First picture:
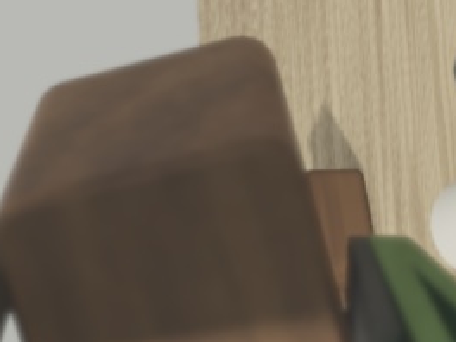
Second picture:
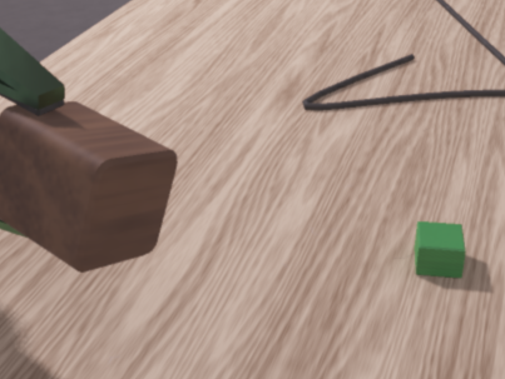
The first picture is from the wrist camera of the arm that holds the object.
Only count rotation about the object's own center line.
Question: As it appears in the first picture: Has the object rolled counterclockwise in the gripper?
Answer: Yes
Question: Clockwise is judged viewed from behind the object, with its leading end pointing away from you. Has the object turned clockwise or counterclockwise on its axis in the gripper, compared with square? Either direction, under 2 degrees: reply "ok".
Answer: Counterclockwise
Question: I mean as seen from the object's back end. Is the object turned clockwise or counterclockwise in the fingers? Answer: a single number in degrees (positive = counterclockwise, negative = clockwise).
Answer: +16
